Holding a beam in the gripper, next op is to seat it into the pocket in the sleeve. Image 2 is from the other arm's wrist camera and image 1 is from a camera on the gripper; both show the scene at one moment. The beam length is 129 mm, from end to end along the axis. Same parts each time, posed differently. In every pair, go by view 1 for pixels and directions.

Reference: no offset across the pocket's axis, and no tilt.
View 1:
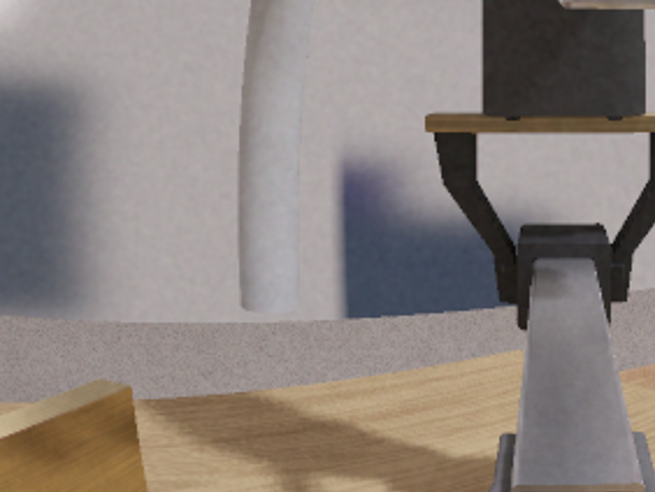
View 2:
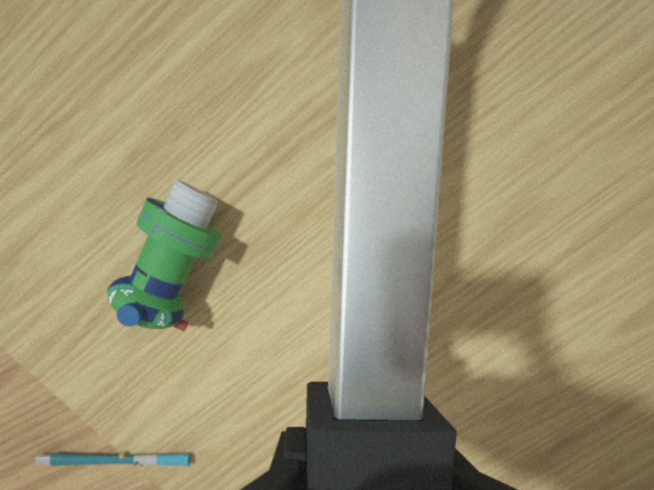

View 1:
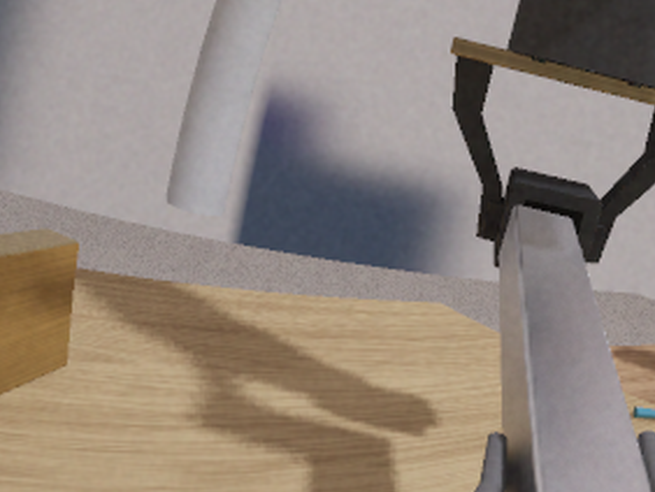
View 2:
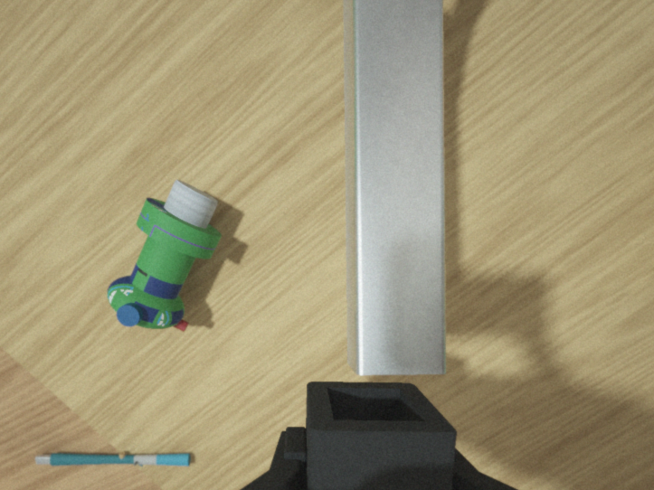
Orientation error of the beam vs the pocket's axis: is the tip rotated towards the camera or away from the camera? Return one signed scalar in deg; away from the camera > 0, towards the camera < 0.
-8

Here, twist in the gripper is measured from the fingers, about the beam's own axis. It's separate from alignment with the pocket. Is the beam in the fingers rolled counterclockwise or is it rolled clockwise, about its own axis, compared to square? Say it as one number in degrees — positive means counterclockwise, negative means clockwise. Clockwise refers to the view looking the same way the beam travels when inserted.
-17

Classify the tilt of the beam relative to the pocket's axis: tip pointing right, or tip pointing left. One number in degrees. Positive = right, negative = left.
2

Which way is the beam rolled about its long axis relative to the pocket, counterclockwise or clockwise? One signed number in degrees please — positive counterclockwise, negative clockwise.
-2
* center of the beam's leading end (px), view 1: (535, 239)
